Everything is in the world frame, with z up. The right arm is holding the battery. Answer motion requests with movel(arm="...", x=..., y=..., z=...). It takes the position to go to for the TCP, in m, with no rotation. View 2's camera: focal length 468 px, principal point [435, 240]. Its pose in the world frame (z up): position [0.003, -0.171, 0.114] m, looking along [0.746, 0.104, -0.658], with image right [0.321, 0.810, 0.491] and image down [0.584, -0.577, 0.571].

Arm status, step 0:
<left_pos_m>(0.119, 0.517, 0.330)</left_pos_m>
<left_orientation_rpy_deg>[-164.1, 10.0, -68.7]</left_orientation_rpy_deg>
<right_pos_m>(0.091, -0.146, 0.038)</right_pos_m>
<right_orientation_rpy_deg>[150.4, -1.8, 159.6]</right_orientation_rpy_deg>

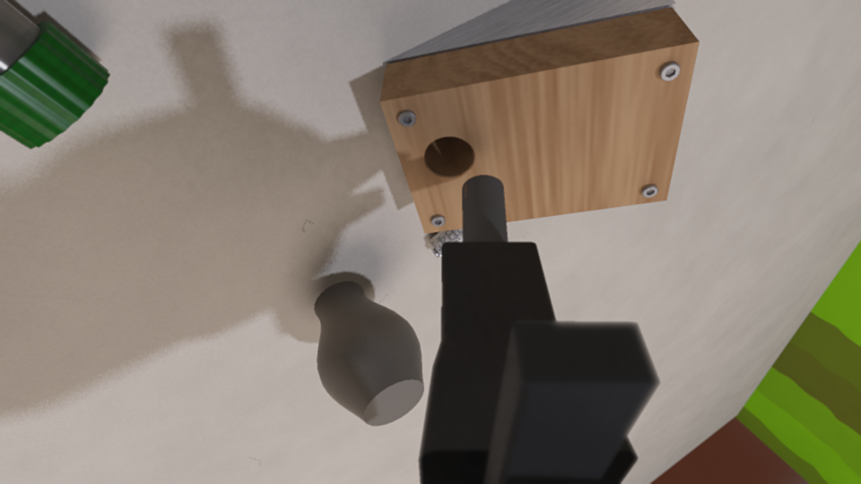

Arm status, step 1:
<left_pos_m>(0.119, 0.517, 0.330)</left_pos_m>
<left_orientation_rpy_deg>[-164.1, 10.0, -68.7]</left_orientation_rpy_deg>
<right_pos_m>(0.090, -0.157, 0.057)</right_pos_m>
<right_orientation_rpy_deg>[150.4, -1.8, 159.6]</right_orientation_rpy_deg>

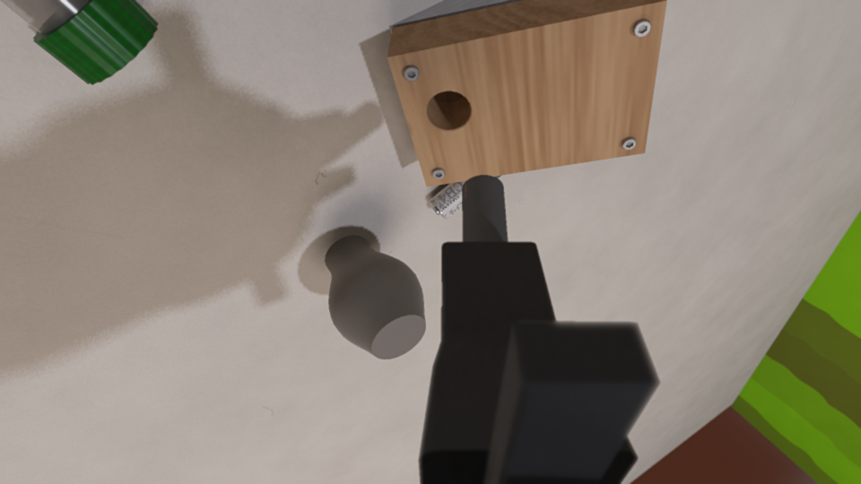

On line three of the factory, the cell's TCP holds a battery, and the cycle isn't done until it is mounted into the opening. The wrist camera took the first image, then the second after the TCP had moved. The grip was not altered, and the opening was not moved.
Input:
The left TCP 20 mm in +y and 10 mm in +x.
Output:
movel(arm="left", x=0.129, y=0.537, z=0.330)
